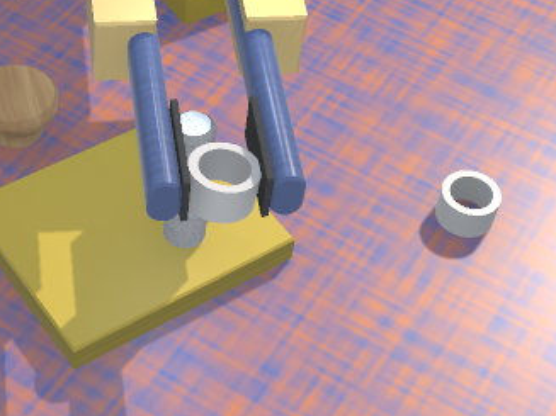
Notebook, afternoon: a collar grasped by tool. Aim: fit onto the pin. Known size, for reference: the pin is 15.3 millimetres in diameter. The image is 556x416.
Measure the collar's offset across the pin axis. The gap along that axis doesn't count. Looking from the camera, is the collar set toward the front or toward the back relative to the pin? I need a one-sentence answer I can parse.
It is set toward the front.

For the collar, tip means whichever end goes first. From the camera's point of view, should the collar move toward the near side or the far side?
Toward the far side.

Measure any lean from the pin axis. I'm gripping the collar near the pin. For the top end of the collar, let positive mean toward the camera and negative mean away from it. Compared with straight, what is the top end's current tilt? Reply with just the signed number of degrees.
-5.9

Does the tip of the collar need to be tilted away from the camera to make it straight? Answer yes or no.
yes

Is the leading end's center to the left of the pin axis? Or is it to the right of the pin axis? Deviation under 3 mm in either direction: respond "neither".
Right

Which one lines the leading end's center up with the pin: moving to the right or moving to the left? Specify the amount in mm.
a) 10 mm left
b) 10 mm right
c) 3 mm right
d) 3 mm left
a
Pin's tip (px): (194, 123)
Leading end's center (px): (218, 198)
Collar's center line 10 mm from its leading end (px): (223, 174)
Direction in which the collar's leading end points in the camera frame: [-0.14, 0.71, 0.69]
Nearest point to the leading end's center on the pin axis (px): (194, 116)
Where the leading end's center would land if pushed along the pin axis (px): (217, 205)
